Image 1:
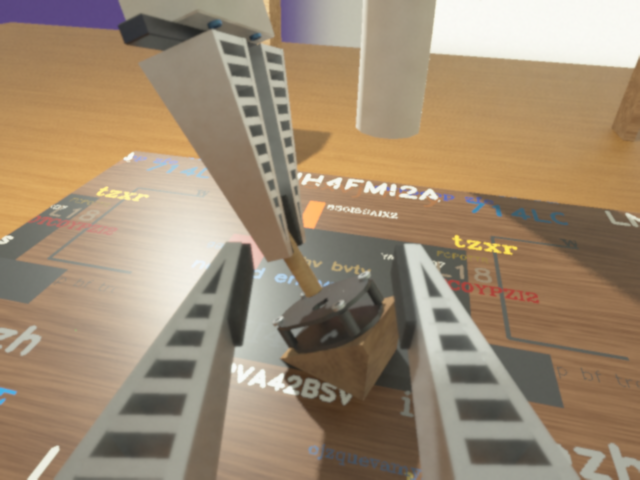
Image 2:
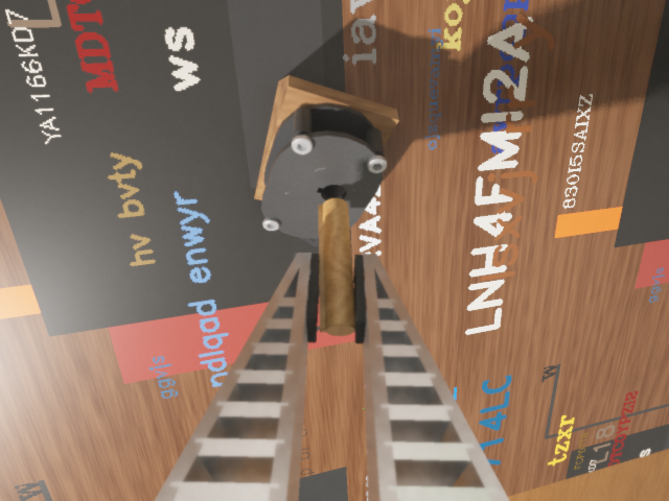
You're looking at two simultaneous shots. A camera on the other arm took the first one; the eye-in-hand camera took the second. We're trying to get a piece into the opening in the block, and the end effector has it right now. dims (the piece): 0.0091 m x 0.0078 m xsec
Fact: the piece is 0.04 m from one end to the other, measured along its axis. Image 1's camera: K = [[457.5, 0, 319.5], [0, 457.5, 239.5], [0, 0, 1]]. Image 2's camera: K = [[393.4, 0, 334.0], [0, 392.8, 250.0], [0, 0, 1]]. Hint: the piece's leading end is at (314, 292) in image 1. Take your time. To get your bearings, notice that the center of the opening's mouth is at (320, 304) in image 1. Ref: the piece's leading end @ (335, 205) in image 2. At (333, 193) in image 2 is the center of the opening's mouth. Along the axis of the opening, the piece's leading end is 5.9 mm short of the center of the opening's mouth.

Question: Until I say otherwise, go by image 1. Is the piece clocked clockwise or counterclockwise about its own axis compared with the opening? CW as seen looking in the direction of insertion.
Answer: counterclockwise
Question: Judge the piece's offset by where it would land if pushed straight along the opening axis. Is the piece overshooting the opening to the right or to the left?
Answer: right
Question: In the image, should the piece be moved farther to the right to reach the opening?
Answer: No
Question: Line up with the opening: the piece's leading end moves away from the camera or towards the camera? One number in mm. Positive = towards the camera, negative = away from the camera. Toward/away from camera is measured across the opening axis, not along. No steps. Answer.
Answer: -1
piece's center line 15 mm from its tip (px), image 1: (296, 262)
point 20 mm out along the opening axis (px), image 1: (295, 265)
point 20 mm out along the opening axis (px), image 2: (335, 245)
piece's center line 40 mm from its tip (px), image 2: (340, 329)
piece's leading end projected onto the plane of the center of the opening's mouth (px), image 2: (334, 191)
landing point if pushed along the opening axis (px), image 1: (321, 304)
